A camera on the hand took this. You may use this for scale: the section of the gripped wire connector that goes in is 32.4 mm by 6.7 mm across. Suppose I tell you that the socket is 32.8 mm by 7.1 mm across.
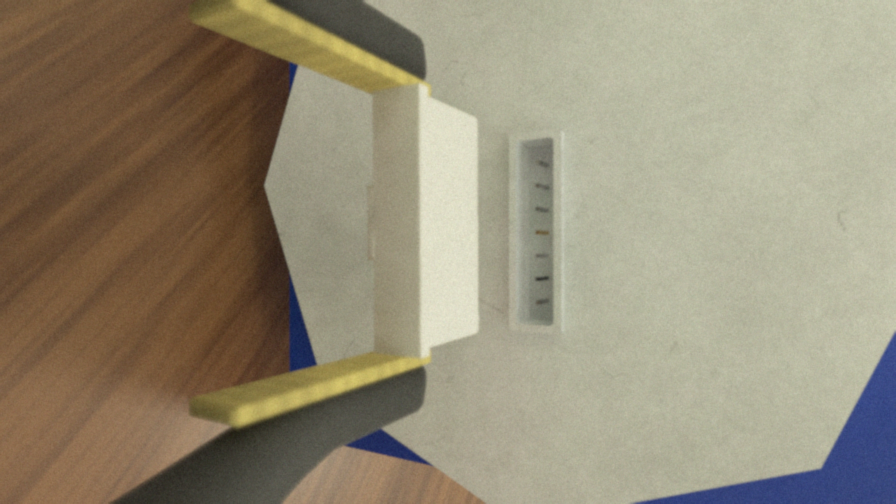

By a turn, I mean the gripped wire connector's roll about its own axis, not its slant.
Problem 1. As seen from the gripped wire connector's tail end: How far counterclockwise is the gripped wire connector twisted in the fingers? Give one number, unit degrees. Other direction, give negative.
0.0

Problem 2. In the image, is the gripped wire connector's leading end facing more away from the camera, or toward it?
away
